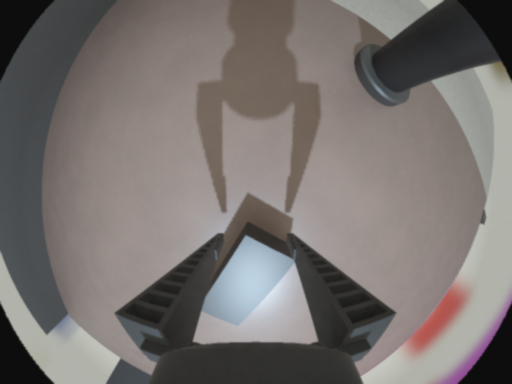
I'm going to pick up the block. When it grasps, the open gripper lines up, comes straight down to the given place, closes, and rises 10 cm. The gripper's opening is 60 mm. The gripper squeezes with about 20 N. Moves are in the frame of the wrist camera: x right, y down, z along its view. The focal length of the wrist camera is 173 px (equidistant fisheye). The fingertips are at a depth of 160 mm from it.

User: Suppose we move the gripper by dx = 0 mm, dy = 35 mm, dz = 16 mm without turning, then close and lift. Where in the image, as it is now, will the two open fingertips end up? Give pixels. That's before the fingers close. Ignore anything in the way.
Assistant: (227, 264) and (282, 264)

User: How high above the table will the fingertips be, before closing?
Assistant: 17 mm

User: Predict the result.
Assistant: A finger hits the block on the way in.
